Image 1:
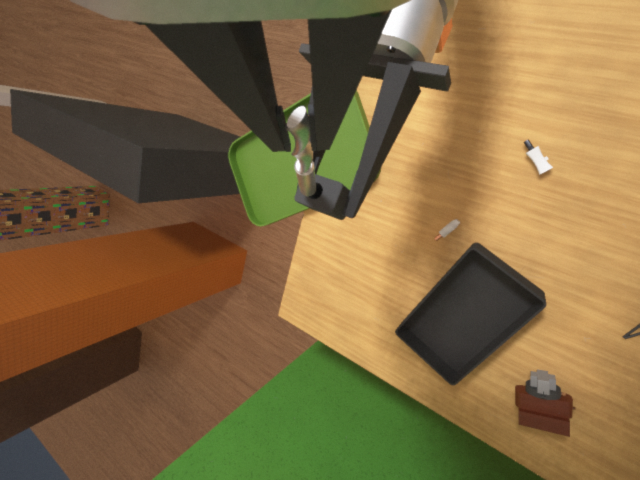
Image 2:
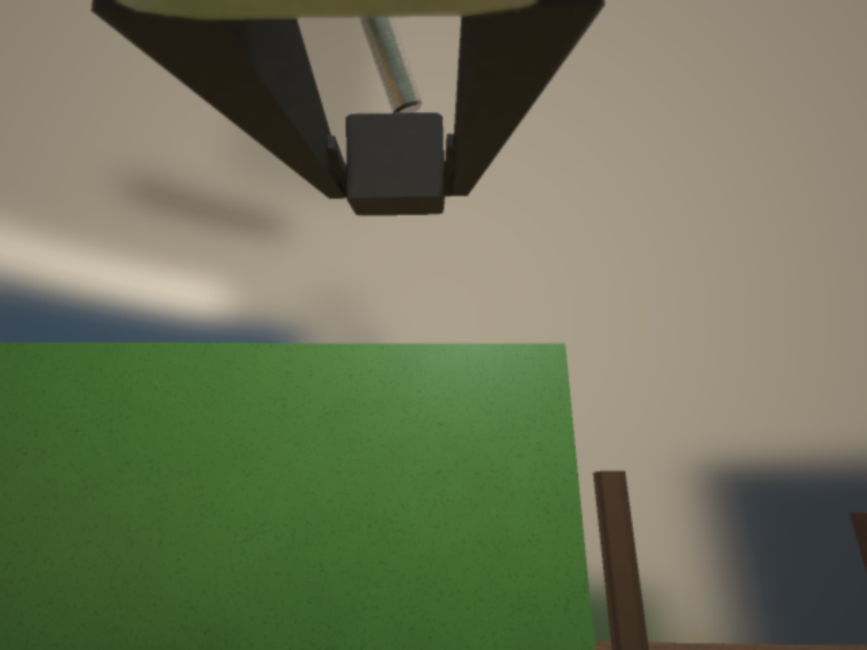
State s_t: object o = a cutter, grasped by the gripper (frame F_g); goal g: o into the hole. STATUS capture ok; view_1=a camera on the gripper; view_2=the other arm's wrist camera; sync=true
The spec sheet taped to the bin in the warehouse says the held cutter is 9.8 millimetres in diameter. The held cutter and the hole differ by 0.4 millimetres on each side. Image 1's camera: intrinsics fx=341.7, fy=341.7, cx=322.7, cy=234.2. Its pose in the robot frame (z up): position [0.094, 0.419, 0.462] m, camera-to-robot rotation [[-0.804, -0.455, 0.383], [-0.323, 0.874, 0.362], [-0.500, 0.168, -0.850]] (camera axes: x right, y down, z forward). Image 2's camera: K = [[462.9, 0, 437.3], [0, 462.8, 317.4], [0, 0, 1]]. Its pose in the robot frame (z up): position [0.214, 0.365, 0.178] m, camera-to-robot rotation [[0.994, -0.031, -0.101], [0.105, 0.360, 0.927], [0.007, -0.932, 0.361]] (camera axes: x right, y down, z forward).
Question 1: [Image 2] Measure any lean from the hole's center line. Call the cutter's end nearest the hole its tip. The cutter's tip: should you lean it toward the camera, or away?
toward
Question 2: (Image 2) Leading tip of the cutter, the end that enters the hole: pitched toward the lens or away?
Away
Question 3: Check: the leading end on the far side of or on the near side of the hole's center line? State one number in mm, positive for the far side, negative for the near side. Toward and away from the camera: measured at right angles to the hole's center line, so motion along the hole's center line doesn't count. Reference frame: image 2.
+0.8
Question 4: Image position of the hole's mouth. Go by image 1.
[314, 190]
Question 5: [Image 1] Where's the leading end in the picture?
[308, 188]
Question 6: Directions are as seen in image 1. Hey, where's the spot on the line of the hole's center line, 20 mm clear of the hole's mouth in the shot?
[300, 181]
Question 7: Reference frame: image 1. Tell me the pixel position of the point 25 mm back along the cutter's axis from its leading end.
[305, 174]
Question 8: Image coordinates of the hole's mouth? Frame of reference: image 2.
[402, 127]
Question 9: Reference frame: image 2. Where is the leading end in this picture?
[408, 111]
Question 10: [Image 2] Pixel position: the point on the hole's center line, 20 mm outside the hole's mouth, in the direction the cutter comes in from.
[401, 63]
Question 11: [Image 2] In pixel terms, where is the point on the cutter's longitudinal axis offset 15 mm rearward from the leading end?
[391, 61]
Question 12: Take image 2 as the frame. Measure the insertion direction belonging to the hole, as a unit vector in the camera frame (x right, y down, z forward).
[0.03, 1.00, -0.04]
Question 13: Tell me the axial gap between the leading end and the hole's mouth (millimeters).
5.4 mm
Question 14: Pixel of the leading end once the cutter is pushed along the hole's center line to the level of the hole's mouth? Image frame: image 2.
[409, 128]
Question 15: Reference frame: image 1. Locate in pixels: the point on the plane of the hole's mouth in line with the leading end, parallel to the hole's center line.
[311, 191]
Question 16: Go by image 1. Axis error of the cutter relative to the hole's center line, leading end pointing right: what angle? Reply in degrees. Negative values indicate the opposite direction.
-21
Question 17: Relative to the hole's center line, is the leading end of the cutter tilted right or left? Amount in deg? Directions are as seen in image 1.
Left, 21°
